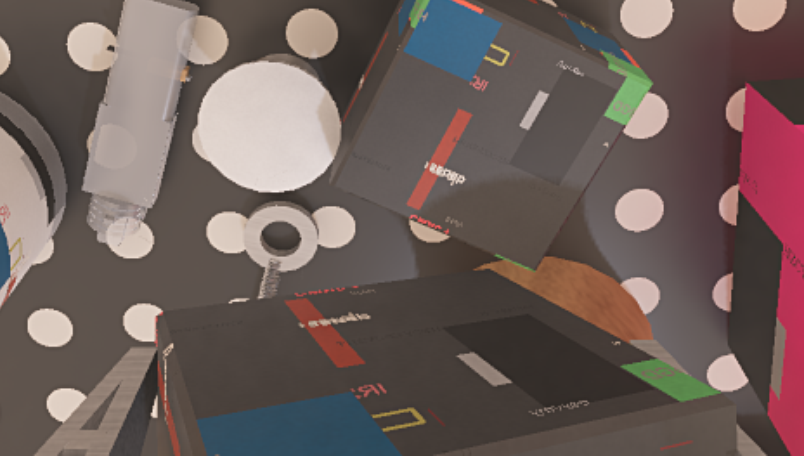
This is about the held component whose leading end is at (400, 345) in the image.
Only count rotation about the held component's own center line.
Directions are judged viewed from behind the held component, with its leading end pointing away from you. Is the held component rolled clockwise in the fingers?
Yes
